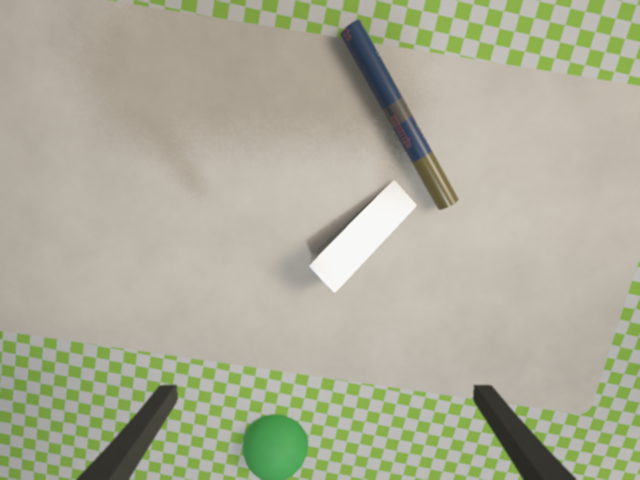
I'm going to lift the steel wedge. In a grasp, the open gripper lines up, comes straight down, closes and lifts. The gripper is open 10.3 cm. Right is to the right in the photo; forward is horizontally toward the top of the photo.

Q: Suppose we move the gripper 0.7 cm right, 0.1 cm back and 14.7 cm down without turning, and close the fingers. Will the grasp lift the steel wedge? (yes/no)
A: no

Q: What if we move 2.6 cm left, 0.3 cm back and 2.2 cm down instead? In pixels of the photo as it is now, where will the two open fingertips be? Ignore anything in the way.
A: (136, 365) and (388, 365)

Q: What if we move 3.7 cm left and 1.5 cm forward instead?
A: (67, 352) and (367, 352)

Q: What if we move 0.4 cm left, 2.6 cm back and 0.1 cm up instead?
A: (172, 457) and (458, 457)

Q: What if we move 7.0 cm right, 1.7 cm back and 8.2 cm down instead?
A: (357, 334) and (538, 334)

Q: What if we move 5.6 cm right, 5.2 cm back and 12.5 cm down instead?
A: (329, 355) and (477, 354)

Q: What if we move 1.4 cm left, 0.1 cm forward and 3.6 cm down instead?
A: (176, 341) and (409, 340)

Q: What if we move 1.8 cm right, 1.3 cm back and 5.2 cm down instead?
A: (256, 354) and (466, 353)
